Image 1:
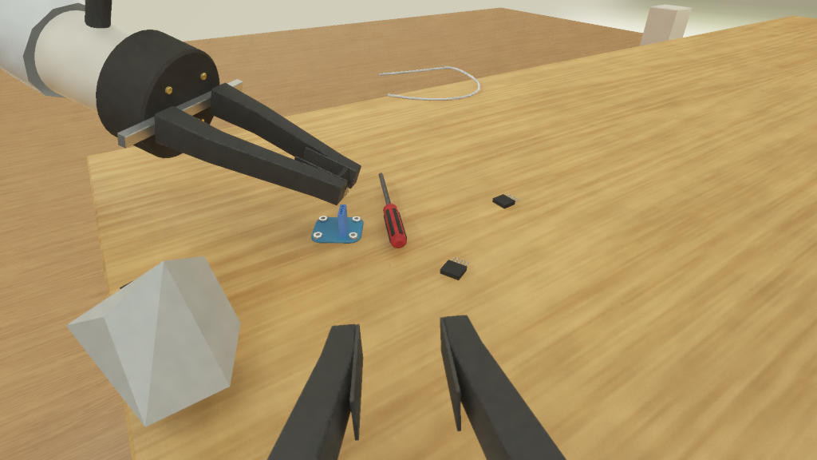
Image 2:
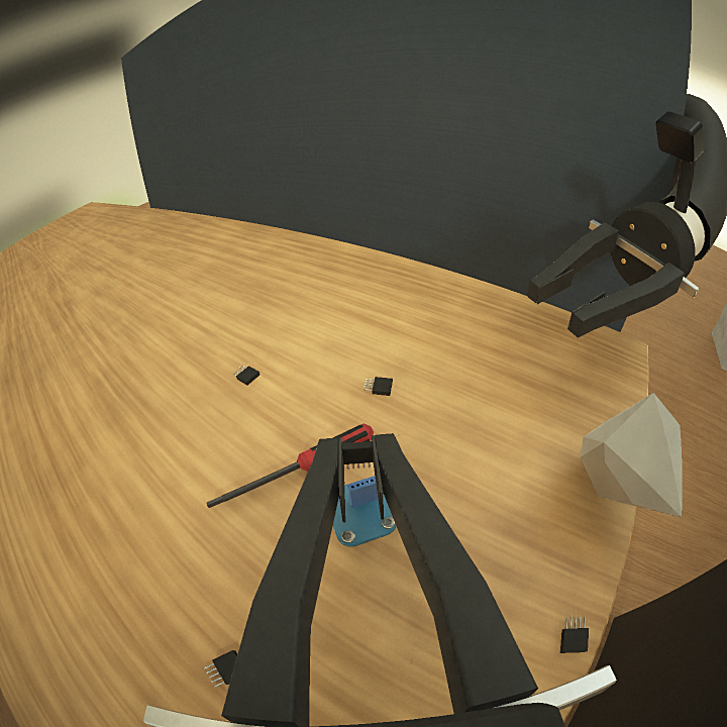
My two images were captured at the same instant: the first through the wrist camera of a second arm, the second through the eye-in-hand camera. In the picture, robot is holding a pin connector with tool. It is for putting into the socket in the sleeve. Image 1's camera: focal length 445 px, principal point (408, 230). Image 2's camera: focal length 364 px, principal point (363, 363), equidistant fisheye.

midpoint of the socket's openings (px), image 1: (342, 209)
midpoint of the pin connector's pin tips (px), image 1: (345, 196)
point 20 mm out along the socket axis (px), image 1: (339, 184)
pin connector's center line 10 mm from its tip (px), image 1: (343, 183)
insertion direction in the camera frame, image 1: [0.00, 0.83, 0.56]
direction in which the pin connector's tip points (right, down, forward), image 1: [0.00, 0.82, 0.57]
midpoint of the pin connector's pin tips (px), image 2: (358, 467)
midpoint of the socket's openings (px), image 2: (362, 483)
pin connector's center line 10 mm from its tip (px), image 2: (357, 456)
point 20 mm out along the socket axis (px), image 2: (360, 462)
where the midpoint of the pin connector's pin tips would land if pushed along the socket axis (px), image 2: (359, 479)
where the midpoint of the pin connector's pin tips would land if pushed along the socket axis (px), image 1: (346, 209)

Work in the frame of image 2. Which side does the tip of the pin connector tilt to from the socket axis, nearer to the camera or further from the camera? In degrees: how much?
0°

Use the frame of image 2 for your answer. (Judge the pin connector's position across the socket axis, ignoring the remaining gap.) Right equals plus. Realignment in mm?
1.3 mm

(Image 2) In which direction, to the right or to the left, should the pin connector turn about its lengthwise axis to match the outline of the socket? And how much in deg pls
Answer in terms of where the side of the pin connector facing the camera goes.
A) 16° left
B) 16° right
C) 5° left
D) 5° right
B

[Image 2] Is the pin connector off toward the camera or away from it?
away
